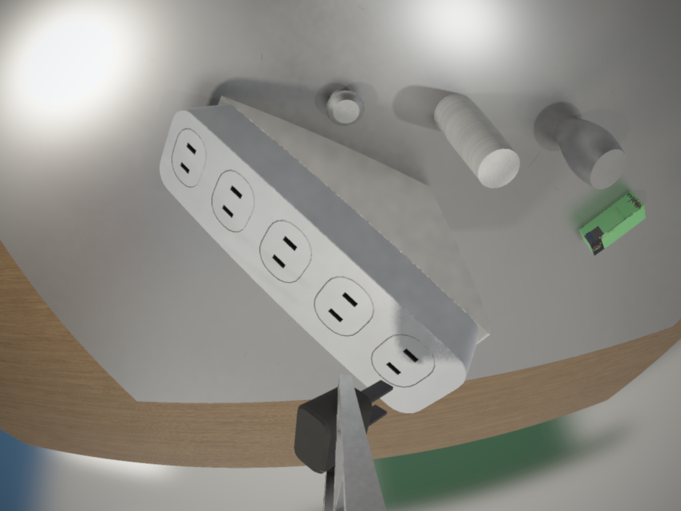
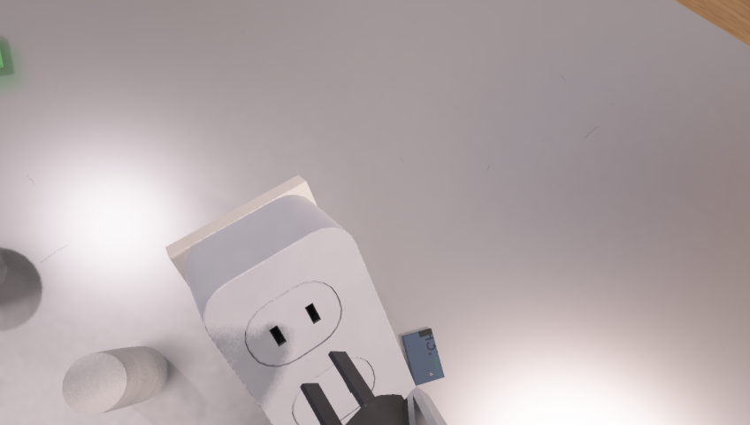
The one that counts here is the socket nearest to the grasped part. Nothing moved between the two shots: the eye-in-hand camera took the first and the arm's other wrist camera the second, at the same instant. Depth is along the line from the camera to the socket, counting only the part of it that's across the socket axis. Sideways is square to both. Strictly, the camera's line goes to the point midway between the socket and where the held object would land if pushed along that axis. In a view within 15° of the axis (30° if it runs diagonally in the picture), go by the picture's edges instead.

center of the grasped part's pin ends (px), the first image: (384, 397)
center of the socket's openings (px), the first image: (401, 362)
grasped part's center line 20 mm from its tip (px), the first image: (351, 417)
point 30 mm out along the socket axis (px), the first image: (375, 407)
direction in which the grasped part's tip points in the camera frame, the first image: [0.69, -0.11, 0.72]
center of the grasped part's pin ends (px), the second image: (322, 368)
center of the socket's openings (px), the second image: (295, 324)
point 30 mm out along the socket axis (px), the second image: (335, 384)
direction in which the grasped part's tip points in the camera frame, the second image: [-0.54, -0.61, 0.58]
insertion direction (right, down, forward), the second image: [-0.48, -0.34, 0.81]
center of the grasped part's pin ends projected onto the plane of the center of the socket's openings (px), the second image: (292, 323)
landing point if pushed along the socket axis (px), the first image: (404, 362)
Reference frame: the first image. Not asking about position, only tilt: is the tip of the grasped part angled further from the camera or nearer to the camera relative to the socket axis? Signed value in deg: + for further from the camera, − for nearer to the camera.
+7
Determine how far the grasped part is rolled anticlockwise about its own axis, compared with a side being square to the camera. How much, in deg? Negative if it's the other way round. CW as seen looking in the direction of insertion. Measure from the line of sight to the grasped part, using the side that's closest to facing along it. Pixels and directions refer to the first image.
+35
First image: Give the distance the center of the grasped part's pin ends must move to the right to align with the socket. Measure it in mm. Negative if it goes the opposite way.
-1.1
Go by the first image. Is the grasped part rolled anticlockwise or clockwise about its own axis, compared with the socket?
anticlockwise
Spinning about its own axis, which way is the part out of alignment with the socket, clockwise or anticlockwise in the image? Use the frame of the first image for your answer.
It's out anticlockwise.
